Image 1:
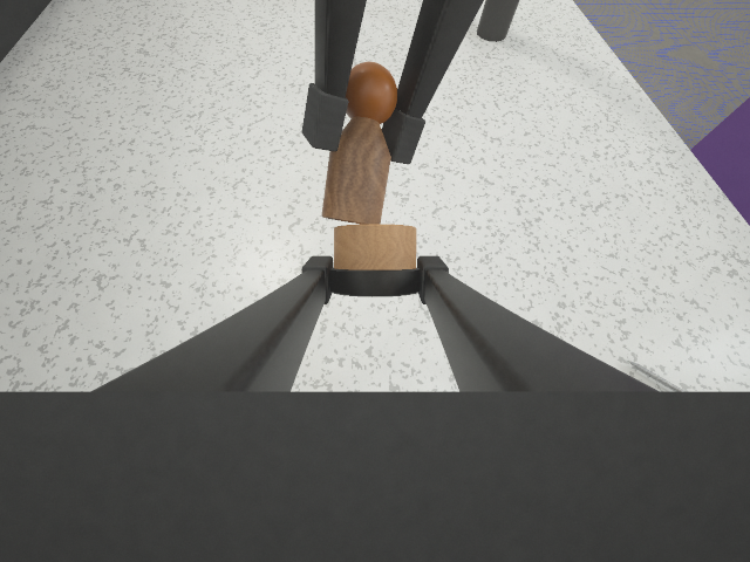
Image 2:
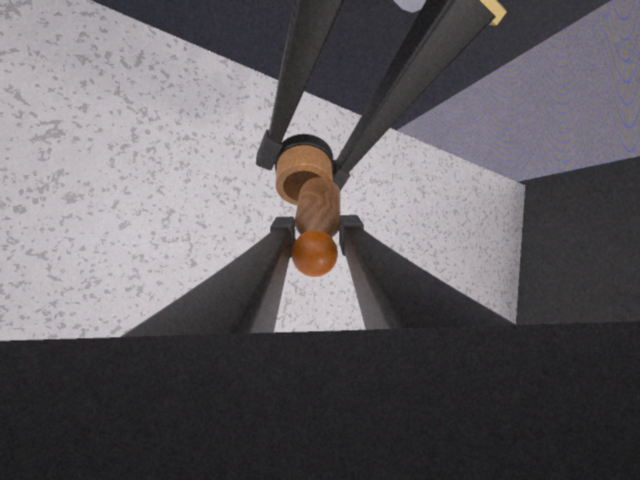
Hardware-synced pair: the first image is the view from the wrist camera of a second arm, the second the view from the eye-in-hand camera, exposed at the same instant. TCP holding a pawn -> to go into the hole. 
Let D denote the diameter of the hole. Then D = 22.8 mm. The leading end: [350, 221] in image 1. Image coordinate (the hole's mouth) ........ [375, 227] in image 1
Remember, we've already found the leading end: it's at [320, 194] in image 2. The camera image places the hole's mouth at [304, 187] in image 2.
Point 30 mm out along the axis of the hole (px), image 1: [375, 146]
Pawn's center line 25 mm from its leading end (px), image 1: [361, 151]
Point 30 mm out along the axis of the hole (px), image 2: [303, 231]
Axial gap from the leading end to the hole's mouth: 2 mm
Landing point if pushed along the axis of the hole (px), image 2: [320, 191]
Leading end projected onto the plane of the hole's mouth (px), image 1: [350, 227]
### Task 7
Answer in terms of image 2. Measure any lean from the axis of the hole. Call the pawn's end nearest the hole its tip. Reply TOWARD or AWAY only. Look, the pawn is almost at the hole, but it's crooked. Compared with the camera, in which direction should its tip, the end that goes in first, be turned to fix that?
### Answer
TOWARD
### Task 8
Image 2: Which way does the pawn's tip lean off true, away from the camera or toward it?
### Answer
Away
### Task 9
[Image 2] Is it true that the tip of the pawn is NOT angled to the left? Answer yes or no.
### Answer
yes
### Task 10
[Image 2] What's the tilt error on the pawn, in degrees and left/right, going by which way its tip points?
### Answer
5° right
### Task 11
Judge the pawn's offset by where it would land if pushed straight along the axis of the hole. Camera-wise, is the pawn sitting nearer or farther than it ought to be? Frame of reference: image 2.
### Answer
farther
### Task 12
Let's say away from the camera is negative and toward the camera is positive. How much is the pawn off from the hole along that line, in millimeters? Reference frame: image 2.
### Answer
-3 mm
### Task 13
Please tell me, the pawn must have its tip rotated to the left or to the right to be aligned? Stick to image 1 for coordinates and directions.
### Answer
To the right.
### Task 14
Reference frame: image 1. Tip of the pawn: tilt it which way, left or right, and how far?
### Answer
9° to the right
